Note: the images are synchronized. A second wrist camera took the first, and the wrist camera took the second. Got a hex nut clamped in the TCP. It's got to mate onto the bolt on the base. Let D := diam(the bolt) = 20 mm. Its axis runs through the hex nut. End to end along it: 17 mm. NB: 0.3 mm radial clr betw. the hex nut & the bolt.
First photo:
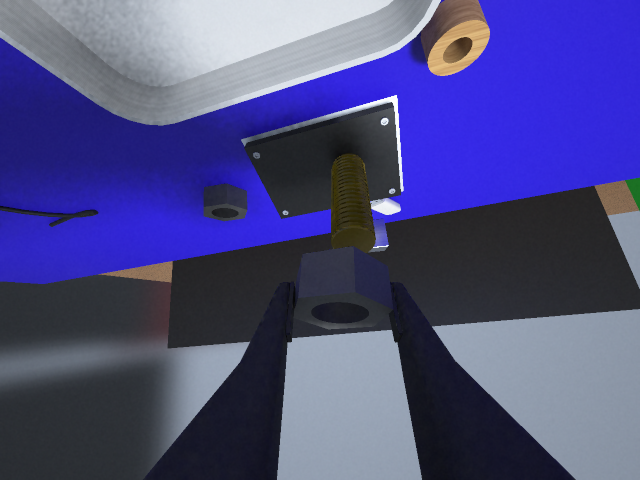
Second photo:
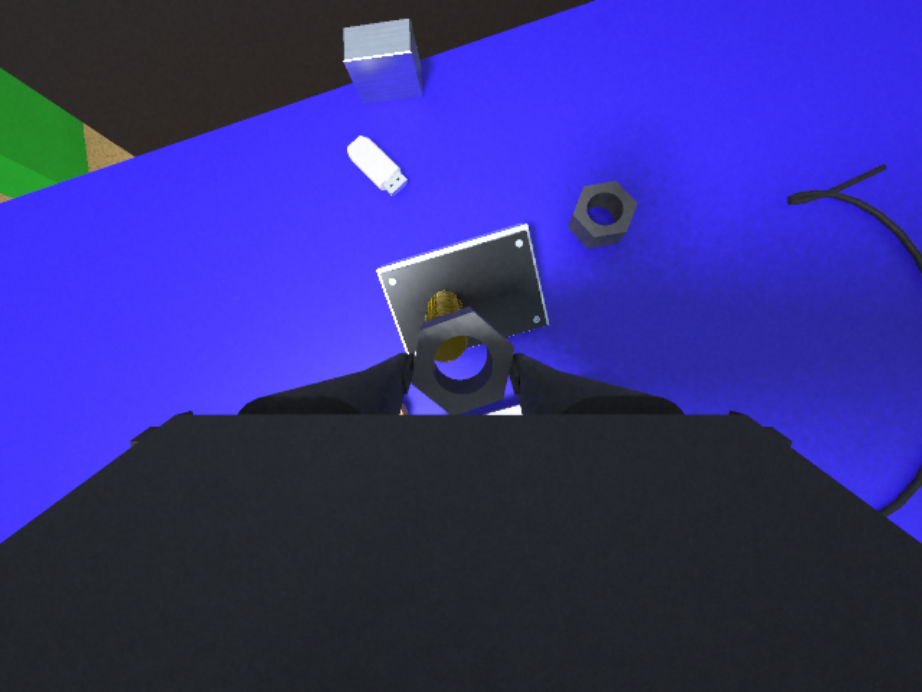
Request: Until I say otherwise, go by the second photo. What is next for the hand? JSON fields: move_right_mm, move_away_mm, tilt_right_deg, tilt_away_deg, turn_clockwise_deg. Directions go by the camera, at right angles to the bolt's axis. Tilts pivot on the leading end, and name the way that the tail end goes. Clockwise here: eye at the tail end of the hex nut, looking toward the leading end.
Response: {"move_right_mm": -6.0, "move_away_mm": -0.1, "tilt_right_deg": -1, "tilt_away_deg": 7, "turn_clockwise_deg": 0}
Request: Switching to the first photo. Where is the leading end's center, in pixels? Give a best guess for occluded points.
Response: (339, 271)
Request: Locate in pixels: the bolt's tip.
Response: (353, 243)
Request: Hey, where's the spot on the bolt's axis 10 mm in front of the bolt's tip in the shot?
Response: (354, 261)
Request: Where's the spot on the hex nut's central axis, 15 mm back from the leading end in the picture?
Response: (339, 308)
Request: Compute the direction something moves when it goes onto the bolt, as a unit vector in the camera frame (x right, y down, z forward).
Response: [0.04, -0.72, 0.69]
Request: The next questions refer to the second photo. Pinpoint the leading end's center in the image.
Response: (460, 353)
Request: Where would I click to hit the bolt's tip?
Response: (444, 341)
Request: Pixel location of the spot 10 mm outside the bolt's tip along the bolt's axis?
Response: (444, 349)
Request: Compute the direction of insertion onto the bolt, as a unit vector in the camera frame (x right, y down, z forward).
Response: [-0.04, -0.33, 0.94]
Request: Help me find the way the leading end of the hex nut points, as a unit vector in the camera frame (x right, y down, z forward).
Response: [-0.05, -0.21, 0.98]
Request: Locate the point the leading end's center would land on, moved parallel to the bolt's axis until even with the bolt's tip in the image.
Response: (459, 341)
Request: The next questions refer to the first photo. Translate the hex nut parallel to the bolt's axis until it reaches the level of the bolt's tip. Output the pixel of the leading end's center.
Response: (339, 242)
